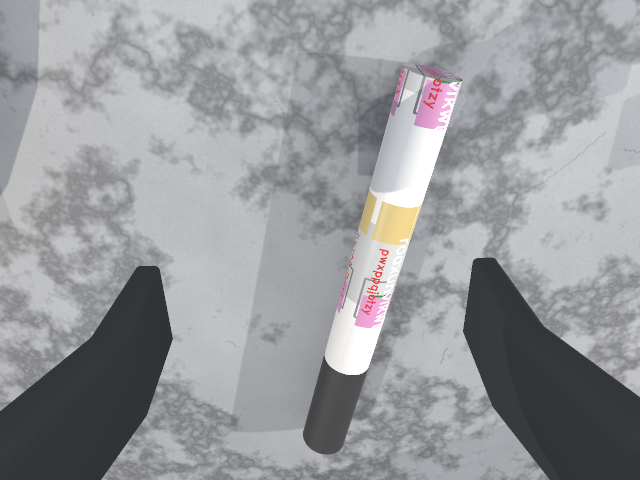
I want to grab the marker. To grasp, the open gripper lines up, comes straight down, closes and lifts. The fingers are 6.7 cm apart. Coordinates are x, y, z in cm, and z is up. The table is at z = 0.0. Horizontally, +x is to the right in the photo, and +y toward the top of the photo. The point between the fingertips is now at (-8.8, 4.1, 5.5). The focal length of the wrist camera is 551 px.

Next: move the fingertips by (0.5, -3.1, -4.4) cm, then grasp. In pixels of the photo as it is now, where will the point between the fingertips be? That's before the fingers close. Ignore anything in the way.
(332, 300)

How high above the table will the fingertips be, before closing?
1.1 cm

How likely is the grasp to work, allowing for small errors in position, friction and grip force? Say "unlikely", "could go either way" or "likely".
could go either way

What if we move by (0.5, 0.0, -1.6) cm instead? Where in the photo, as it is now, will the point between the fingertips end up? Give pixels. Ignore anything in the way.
(334, 262)

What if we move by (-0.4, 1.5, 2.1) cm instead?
(297, 303)

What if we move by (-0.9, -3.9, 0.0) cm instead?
(281, 424)

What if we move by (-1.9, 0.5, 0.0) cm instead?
(229, 283)

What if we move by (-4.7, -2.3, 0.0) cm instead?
(121, 381)

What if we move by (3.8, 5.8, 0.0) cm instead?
(539, 23)
